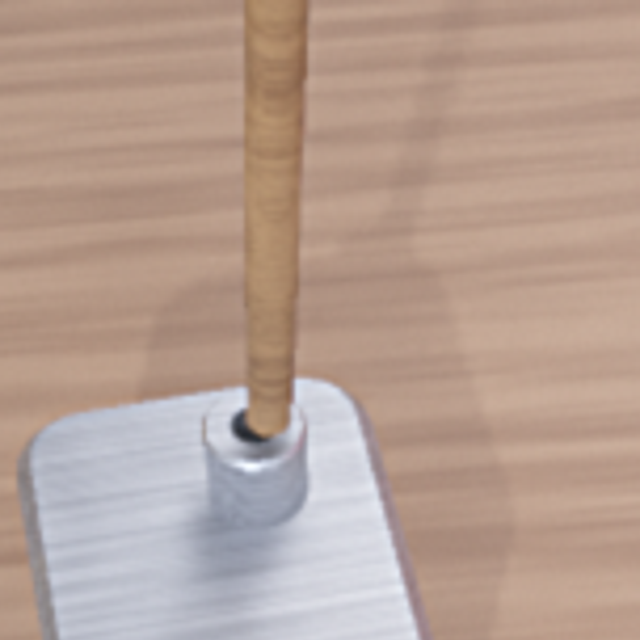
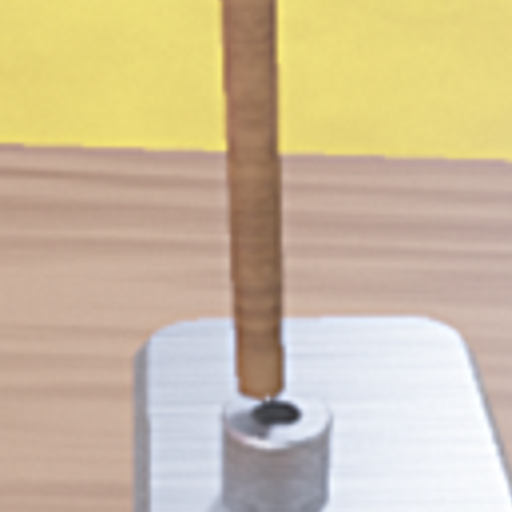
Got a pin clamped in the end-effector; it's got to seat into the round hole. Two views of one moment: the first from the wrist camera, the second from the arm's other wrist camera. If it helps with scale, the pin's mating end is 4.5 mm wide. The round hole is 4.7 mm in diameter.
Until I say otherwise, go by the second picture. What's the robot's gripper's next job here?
Tilt the pin's top 2.4° right and 7.4° towards the camera, pivoting on its bottom. Move the pin 1 mm right and 1 mm towards the camera. Then guide it straight in.
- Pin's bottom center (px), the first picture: (269, 417)
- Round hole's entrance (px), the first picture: (253, 425)
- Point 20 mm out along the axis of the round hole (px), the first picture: (240, 249)
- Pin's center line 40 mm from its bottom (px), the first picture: (275, 54)
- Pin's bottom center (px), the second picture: (260, 391)
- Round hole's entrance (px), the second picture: (276, 413)
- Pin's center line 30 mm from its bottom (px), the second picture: (249, 25)
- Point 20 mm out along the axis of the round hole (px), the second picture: (281, 196)
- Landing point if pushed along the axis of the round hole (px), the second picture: (260, 407)
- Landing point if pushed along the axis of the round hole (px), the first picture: (270, 430)
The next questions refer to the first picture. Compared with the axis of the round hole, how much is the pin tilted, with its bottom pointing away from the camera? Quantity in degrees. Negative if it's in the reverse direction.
7.3
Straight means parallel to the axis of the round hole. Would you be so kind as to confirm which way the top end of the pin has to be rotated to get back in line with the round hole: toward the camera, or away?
Away
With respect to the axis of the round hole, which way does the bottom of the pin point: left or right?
Left
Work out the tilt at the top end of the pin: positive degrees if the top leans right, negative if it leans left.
+2.9°
